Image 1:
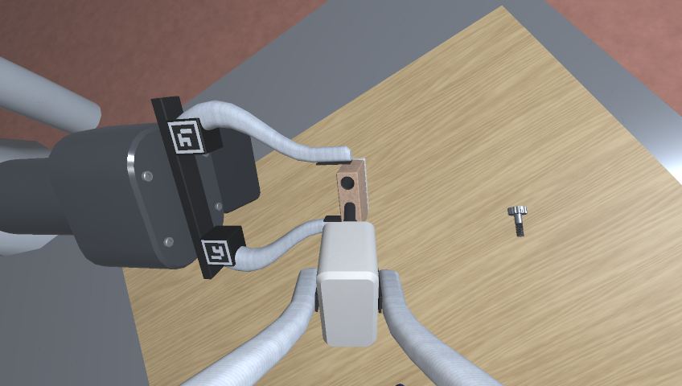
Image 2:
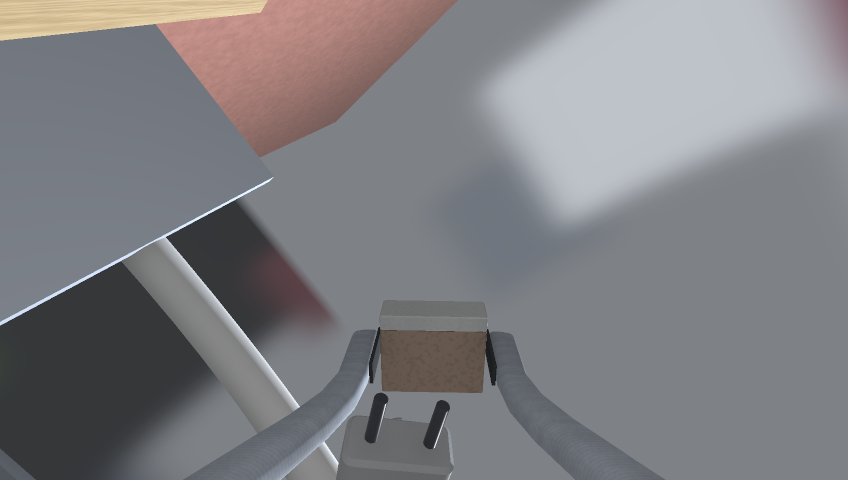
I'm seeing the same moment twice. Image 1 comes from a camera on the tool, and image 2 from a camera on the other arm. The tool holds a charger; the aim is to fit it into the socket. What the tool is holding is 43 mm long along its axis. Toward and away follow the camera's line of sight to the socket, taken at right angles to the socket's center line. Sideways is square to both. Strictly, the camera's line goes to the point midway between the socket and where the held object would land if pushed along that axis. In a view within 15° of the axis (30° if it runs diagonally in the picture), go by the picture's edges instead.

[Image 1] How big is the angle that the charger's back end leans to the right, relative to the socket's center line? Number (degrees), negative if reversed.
13

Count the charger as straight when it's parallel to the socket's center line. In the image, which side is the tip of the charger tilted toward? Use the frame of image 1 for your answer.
Left

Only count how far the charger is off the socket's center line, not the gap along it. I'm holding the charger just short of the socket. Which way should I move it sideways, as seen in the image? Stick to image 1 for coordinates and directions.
Left.

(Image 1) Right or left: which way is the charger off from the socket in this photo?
It's off to the right.

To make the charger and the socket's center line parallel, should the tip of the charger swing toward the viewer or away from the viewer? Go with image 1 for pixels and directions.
away

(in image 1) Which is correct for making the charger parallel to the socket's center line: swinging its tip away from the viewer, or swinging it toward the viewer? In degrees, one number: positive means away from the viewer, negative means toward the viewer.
8

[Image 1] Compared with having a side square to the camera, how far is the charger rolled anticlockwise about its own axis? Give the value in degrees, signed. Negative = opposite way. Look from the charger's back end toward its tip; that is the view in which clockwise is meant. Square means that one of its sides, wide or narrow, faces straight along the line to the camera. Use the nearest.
2

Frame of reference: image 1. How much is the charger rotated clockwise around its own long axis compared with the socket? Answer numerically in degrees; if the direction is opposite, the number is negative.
5

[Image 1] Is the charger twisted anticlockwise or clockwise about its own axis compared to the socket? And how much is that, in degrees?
clockwise, 5 deg

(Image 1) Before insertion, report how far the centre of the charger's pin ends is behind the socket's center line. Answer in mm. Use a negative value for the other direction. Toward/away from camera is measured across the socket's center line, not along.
5

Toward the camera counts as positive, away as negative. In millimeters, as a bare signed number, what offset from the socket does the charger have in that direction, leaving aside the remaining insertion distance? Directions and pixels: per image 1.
-5

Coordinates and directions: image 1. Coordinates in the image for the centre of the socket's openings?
(349, 203)

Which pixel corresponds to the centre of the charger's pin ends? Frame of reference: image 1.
(350, 224)

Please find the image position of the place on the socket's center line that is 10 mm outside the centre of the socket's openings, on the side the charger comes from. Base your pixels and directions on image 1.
(344, 213)

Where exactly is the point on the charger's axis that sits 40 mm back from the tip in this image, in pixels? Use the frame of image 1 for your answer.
(348, 306)

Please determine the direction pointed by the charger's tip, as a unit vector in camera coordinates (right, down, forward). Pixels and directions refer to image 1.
[0.02, -0.55, 0.83]

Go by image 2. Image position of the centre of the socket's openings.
(432, 382)

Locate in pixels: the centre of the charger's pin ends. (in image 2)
(412, 401)

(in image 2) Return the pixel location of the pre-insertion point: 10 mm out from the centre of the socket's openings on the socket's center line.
(432, 410)

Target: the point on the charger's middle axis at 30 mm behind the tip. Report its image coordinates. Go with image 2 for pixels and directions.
(393, 462)

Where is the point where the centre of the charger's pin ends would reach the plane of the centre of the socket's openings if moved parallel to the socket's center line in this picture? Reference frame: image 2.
(412, 378)

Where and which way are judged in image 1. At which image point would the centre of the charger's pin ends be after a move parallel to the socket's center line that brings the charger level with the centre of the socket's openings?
(353, 216)

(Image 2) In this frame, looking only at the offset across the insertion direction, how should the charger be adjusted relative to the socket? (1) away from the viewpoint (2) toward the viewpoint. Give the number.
2
